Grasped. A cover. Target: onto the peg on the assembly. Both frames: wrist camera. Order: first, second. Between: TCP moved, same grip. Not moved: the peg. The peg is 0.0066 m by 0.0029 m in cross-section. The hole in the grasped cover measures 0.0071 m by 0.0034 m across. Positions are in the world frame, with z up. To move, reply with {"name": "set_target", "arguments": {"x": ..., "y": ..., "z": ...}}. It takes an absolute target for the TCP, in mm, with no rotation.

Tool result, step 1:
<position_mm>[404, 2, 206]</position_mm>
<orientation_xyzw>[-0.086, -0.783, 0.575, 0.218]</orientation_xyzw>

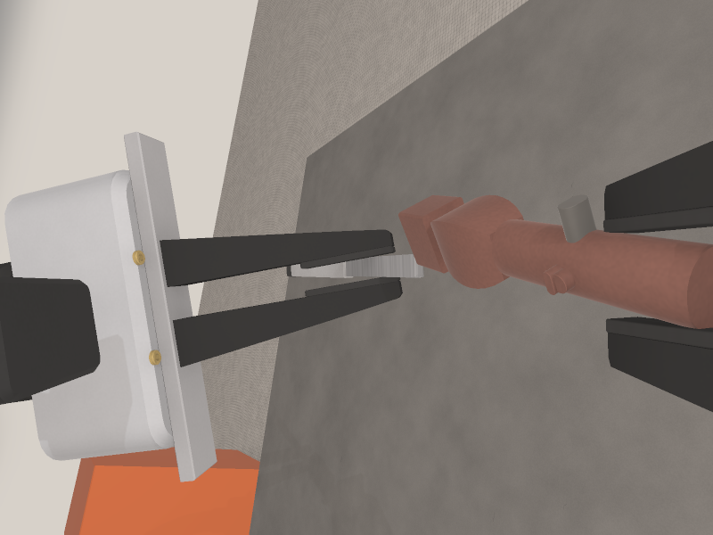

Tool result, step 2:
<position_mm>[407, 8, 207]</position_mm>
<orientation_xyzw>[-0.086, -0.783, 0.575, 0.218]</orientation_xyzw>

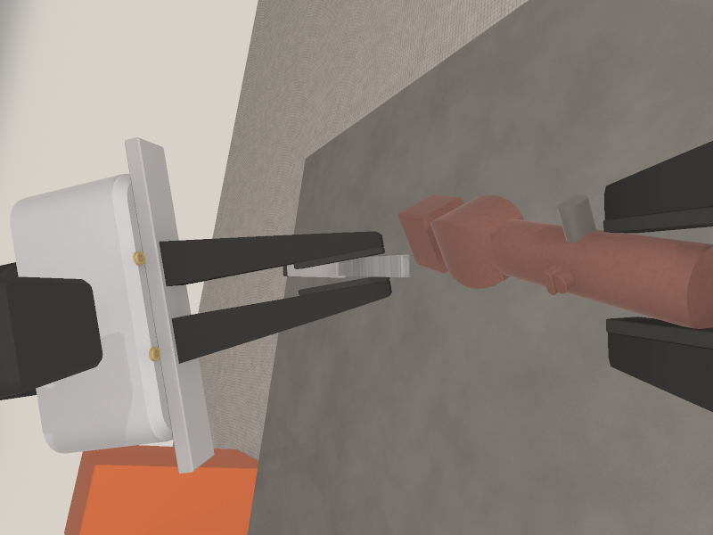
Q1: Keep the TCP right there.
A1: {"name": "set_target", "arguments": {"x": 407, "y": 8, "z": 207}}
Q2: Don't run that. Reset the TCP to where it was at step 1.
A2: {"name": "set_target", "arguments": {"x": 404, "y": 2, "z": 206}}
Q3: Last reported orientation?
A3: [-0.086, -0.783, 0.575, 0.218]
